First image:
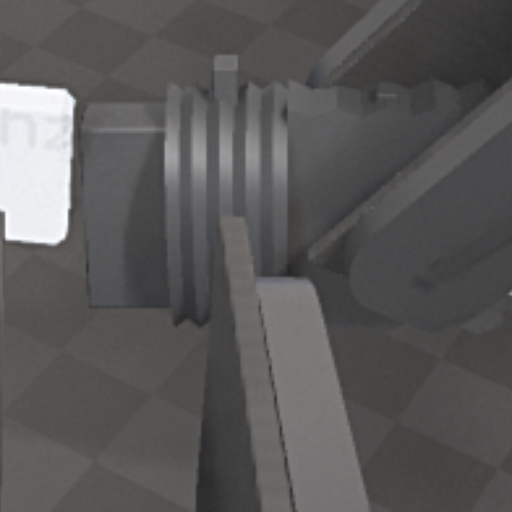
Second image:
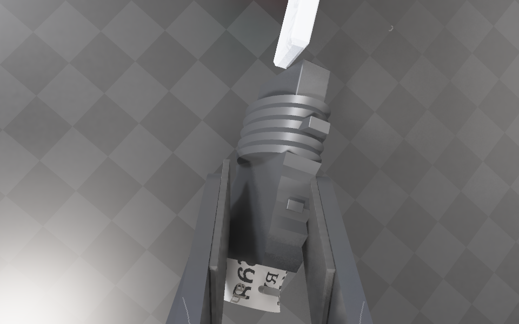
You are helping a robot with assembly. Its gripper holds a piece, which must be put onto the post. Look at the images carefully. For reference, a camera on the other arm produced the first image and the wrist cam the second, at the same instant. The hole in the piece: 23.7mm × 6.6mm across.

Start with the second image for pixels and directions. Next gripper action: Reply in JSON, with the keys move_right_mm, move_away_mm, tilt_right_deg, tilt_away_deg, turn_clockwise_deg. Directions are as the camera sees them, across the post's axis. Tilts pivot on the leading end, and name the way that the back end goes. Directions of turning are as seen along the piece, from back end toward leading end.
{"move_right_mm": -2.6, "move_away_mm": -9.8, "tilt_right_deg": -1, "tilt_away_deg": 7, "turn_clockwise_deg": -15}
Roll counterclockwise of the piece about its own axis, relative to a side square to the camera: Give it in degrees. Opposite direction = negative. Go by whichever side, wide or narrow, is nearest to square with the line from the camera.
-26
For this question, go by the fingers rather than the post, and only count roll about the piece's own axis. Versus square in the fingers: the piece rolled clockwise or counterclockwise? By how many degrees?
25° clockwise
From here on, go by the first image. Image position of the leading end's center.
[87, 206]
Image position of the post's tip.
[69, 170]
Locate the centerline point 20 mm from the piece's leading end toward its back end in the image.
[239, 206]
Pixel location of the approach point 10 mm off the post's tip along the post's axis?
[148, 177]
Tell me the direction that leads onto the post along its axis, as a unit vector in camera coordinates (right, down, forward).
[-0.99, -0.10, 0.06]
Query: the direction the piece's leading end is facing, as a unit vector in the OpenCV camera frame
[-0.99, 0.00, 0.14]
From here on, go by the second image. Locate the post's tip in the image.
[288, 57]
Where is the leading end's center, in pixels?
[293, 78]
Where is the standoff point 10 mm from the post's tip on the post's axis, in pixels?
[280, 92]
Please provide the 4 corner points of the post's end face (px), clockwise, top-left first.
[291, 43], [305, 47], [286, 69], [274, 66]
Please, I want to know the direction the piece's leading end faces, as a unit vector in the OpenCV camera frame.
[0.21, -0.95, 0.23]
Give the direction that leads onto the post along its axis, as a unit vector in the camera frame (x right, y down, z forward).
[0.24, -0.97, 0.10]
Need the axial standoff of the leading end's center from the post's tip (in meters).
0.002
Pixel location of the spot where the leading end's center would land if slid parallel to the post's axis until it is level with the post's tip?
[295, 71]
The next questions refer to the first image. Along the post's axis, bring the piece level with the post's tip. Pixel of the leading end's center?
[70, 204]
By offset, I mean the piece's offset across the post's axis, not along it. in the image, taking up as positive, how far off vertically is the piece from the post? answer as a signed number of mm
-4 mm
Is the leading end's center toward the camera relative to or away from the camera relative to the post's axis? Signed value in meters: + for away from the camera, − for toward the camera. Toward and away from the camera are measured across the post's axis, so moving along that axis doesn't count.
0.009
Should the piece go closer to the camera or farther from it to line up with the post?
Closer
